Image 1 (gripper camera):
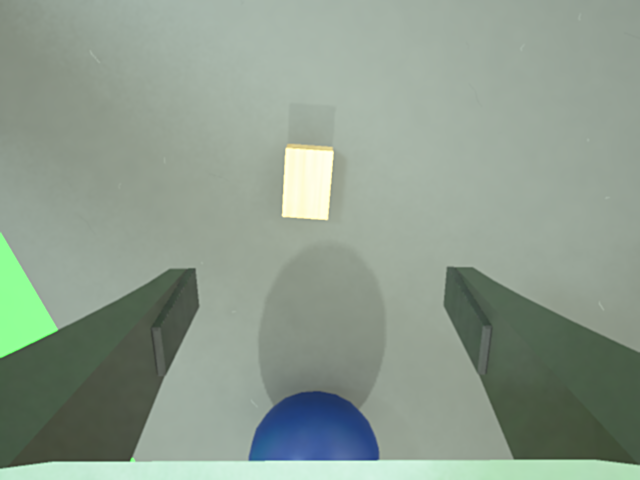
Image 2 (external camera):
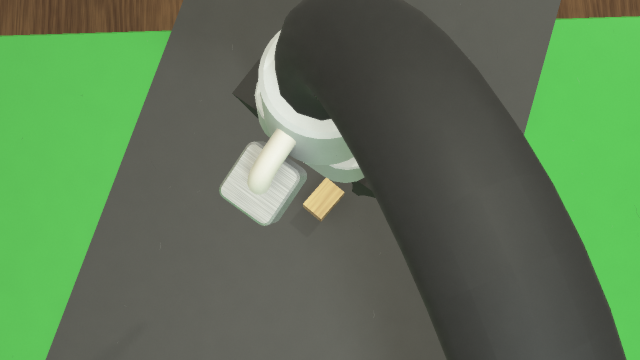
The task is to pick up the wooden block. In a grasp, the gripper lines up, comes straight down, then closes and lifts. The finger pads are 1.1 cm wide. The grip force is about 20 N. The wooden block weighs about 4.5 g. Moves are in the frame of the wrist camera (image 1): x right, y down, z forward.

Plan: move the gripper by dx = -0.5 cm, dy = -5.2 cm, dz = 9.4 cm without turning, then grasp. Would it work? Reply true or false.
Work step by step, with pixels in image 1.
Open fingertips: (237, 152) and (380, 151)
Their height above the table: 0.5 cm
Way in: clear.
The fingers overlap it by 0.8 cm from their tips.
Width at the pads: 2.0 cm
Once gripped, the pads press on it head-on.
Weight: about 4.5 g
Center of mass: (307, 181), 1.3 cm horizontally from the middle of where it's gripped
The pads can hold that.
Answer: true
